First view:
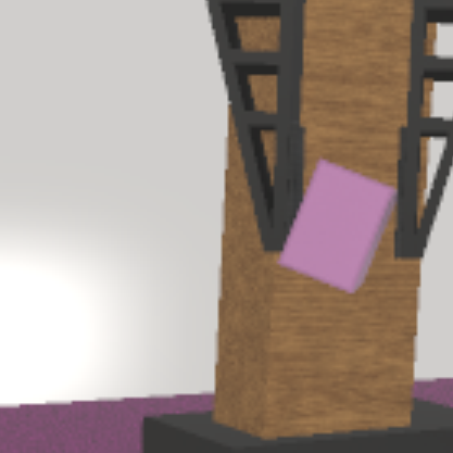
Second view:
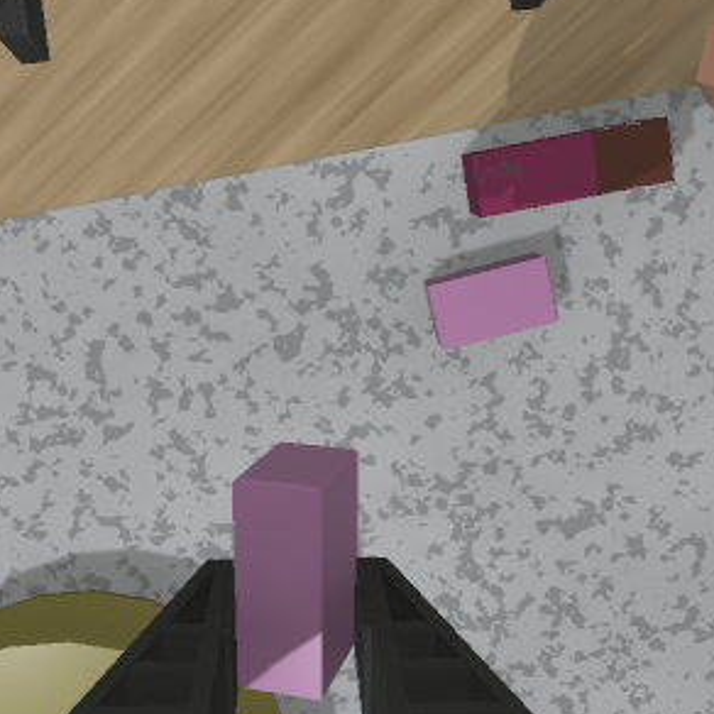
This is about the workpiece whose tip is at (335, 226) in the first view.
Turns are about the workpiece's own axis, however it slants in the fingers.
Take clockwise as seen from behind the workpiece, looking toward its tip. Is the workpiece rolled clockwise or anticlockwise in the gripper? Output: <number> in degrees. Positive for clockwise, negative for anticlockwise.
-20
